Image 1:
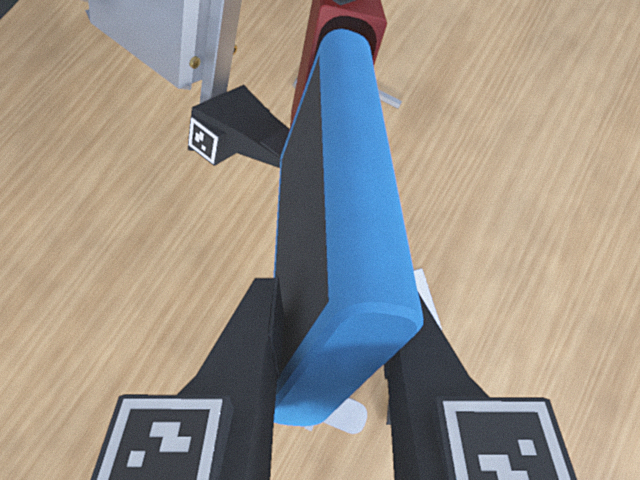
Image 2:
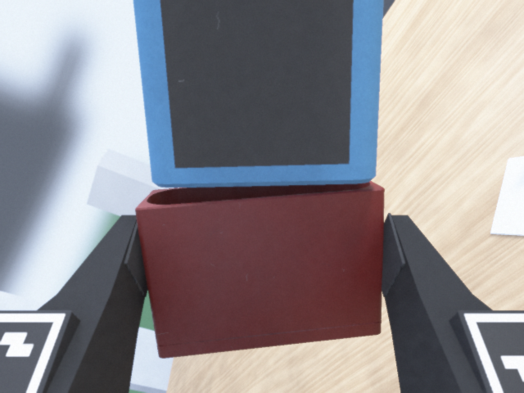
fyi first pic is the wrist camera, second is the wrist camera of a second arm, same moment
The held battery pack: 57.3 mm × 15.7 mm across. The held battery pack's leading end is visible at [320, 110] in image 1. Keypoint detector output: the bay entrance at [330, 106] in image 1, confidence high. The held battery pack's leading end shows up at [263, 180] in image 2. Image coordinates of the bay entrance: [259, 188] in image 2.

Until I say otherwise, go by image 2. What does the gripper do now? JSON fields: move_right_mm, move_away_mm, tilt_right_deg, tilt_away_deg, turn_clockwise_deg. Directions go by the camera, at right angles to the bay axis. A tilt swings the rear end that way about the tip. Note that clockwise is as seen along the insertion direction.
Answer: {"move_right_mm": -1.0, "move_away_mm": 3.4, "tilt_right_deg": -2, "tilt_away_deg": -1, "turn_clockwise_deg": -7}
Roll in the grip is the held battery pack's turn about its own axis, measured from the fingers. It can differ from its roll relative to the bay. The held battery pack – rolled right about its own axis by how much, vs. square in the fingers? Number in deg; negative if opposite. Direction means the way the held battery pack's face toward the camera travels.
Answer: -21
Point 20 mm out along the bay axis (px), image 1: [332, 139]
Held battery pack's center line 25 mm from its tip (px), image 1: [322, 156]
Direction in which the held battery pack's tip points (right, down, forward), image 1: [-0.02, -0.76, 0.64]
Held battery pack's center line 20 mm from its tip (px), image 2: [260, 102]
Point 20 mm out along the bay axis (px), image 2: [254, 114]
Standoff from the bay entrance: 2.9 mm
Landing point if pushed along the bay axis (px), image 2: [263, 191]
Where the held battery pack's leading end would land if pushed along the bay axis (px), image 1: [320, 106]
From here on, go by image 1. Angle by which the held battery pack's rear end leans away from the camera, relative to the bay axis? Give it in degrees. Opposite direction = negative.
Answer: 2
